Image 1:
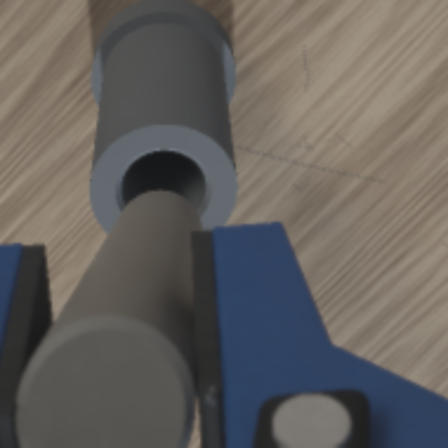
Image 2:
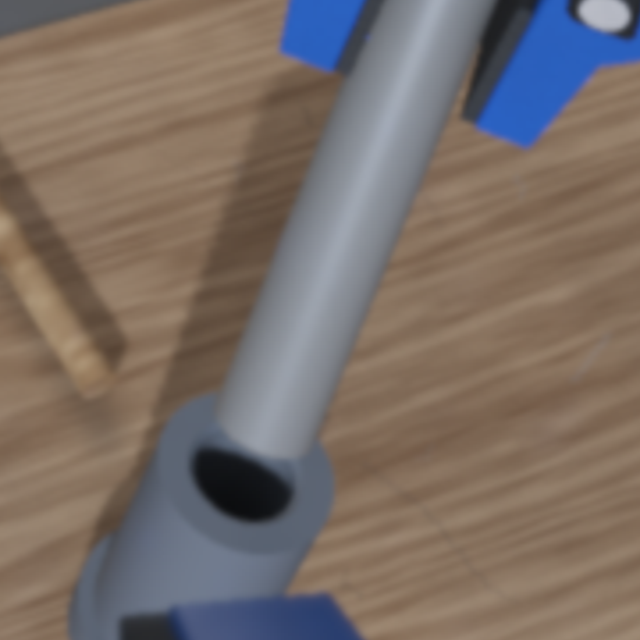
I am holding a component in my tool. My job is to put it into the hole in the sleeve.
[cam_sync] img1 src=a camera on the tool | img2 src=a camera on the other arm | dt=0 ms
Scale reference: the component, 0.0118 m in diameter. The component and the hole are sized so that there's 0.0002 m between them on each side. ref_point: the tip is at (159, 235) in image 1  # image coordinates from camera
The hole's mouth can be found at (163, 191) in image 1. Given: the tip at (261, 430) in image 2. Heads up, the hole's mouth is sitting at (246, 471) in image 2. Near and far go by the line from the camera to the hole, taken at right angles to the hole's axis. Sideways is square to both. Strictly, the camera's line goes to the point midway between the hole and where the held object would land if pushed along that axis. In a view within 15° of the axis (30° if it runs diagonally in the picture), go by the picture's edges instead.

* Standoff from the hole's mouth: 9.9 mm

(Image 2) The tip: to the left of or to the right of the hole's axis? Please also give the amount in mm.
0.5 mm left
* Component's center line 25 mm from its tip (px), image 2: (335, 246)

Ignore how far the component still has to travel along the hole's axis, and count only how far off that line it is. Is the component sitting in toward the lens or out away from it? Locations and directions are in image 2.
in

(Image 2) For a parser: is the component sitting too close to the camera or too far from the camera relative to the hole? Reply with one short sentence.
It is too close to the camera.
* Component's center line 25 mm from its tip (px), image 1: (148, 269)

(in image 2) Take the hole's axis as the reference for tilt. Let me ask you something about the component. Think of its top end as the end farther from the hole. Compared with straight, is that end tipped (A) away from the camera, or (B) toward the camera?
A

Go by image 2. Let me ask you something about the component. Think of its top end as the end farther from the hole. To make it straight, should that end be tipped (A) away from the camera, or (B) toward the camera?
B
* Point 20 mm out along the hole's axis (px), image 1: (163, 278)
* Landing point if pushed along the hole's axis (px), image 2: (239, 473)
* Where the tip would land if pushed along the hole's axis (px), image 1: (159, 194)

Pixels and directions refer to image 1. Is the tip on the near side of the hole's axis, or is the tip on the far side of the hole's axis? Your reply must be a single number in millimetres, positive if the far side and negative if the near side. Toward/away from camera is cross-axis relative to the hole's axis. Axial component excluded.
0.6

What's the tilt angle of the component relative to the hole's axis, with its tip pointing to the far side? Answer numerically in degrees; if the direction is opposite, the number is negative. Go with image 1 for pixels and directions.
26

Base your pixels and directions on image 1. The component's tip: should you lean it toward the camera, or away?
toward
